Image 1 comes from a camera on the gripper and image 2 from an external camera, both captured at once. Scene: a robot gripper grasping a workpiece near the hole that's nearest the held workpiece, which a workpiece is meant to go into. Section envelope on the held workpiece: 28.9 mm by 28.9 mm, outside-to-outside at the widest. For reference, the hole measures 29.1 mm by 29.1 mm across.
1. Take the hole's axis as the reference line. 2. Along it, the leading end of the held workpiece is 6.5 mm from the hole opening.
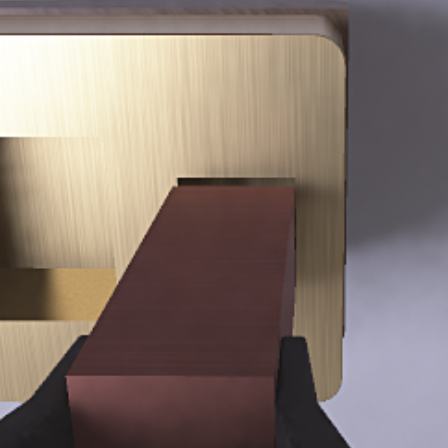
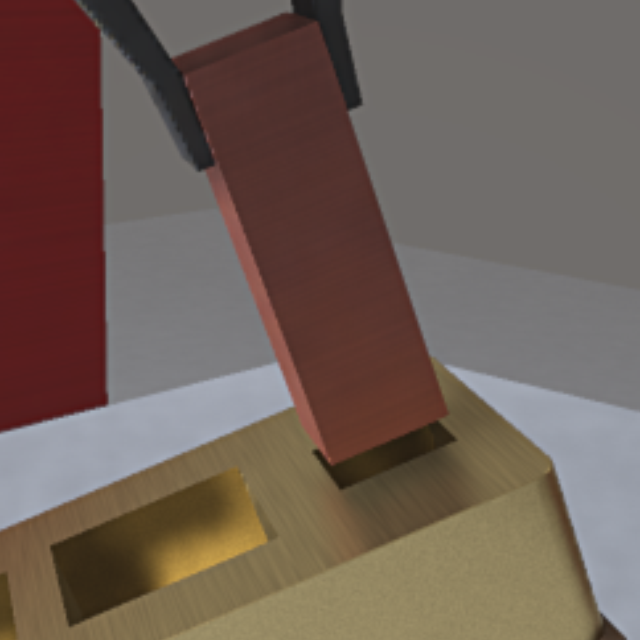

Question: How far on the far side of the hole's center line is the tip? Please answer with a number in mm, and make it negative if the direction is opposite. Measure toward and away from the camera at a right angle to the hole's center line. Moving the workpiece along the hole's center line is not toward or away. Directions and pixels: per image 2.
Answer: 0

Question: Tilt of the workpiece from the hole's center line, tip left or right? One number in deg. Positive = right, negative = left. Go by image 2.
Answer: -0.1
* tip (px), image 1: [235, 242]
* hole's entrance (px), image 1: [238, 233]
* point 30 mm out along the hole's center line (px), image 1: [225, 280]
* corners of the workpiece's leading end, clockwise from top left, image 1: [172, 185], [294, 185], [295, 296], [180, 296]
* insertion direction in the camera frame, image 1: [0.01, -0.37, 0.93]
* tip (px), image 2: [373, 421]
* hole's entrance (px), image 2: [382, 445]
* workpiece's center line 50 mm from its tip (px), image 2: [301, 219]
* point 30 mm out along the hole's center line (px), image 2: [340, 329]
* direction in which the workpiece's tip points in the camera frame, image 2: [0.32, 0.84, 0.44]
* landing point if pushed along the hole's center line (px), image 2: [382, 445]
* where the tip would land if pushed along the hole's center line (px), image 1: [238, 233]
